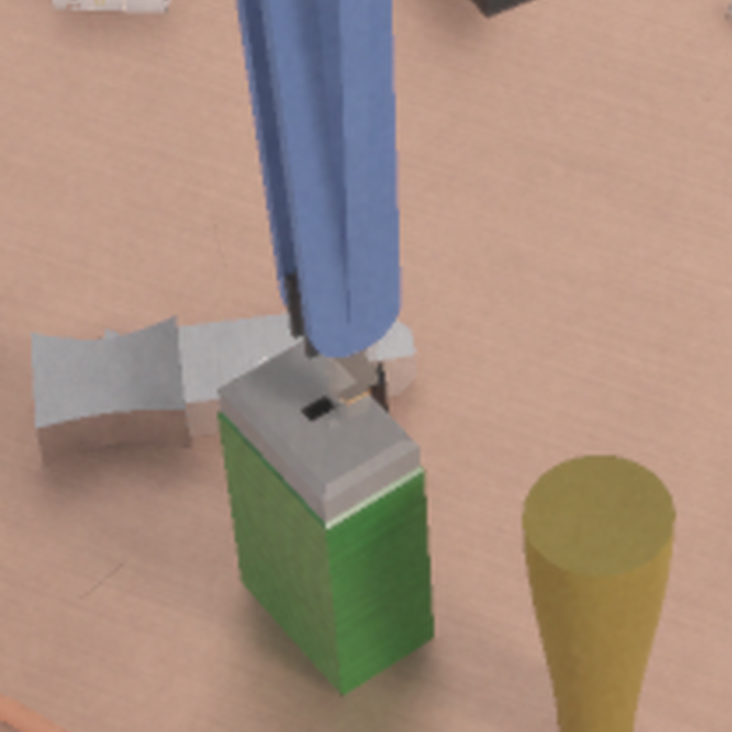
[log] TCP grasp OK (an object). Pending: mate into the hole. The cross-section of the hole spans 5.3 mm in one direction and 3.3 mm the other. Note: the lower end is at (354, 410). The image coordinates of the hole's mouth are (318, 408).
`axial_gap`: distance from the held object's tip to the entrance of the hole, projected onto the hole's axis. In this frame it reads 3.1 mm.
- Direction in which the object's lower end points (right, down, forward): [-0.07, 0.72, 0.69]
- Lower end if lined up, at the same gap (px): (317, 397)
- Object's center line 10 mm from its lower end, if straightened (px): (351, 373)
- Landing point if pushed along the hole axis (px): (355, 422)
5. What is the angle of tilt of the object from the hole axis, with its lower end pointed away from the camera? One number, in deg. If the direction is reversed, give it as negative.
-4
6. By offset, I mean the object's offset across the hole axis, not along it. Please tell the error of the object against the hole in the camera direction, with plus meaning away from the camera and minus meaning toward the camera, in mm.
-3.8 mm
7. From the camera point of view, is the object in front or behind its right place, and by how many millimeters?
In front, 3.8 mm
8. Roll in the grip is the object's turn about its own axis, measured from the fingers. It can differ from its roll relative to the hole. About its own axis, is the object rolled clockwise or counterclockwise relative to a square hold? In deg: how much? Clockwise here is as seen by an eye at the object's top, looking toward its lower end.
Unclear from this view: somewhere between 1 degree counterclockwise and 41 degrees counterclockwise. A closer look or another angle would help.
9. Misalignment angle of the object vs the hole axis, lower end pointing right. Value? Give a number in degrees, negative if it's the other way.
-2
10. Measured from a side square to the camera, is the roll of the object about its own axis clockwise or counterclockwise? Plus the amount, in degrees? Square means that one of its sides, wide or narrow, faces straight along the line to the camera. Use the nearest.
Can't tell exactly from this view: somewhere between 21 degrees counterclockwise and 61 degrees counterclockwise. A closer look or another angle would help.
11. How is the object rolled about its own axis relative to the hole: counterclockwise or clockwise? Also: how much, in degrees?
Hard to tell from this view: somewhere between 15 degrees clockwise and 25 degrees counterclockwise. I'd look again from closer, or from another side.
